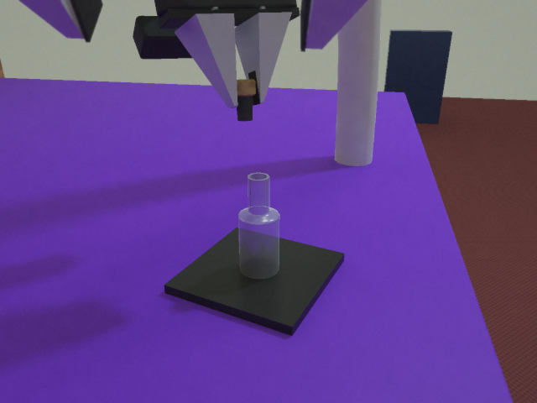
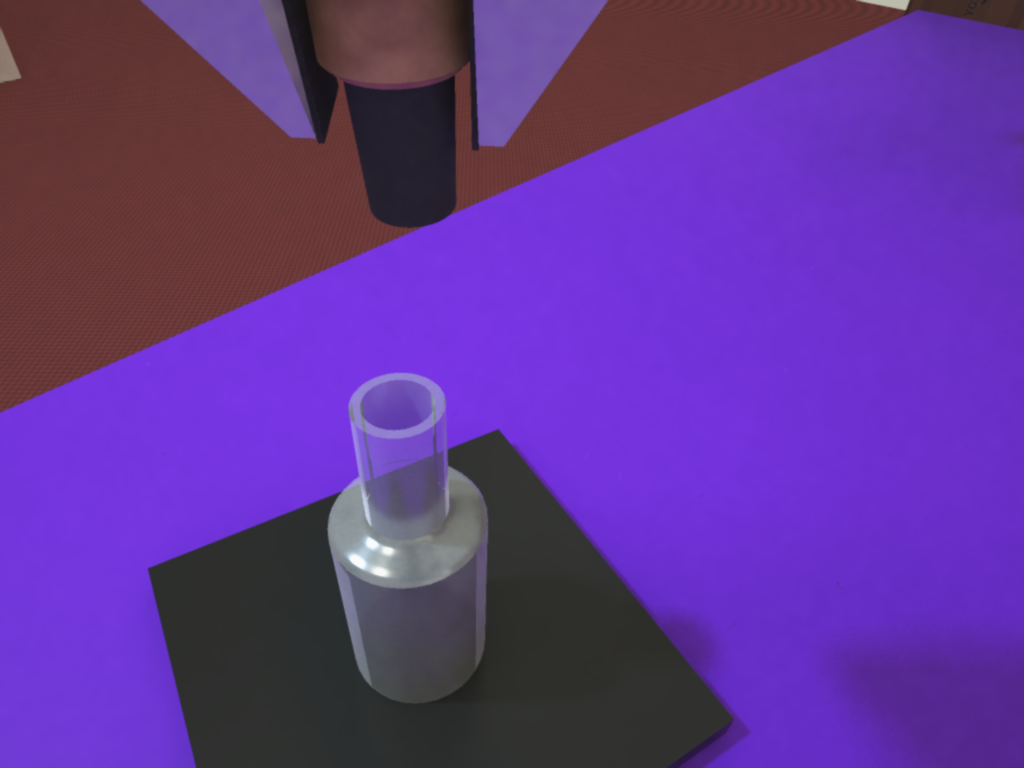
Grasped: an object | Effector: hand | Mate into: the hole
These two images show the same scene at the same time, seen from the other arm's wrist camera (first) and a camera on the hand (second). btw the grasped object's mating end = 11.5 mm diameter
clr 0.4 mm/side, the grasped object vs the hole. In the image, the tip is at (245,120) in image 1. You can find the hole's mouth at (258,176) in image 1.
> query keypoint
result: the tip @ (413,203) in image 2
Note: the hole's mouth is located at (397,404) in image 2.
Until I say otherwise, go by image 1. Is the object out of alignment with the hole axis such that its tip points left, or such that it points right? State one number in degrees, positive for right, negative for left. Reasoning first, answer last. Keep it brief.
Tip at (245,120)
20 mm back along its center line: (243,90)
If it were straight, that would be at (244,90)
The difference has a component of 0.6 px left
At about 1.48 px/mm, that's 0.6 / 1.48 = 0.4 mm
Its tail end leans asin(0.4 / 20) = 1° that way, so its tip points right
Answer: 1
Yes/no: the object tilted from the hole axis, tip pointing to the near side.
Yes
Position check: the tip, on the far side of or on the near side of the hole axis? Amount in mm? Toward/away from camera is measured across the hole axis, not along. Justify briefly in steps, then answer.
Image 1: tip at (245,120), hole at (258,176)
Image 2: tip at (413,203), hole at (397,404)
Let g be the gap along the axis, d the offset away from image 1's camera, and s the offset to the right in image 1
s ≈ -8.7 mm
In image 1 it looks 39.2 mm out along the axis: 0.93 g + 0.36 d + 0.01 s = 39.2
In image 2 it looks 24.0 mm out along the axis: 0.73 g - 0.52 d + 0.44 s = 24.0
Solving: g = 40.8 mm, d = 3.8 mm
Answer: Far side, 3.8 mm
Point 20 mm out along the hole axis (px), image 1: (258,150)
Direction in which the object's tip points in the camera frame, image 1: [0.03, 0.95, 0.32]
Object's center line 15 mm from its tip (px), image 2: (399,78)
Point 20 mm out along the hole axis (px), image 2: (387,305)
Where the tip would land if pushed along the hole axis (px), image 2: (427,437)
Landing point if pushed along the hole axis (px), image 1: (246,174)
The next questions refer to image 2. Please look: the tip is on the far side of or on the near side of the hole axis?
Near side
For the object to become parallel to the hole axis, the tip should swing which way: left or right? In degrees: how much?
Left, 3°
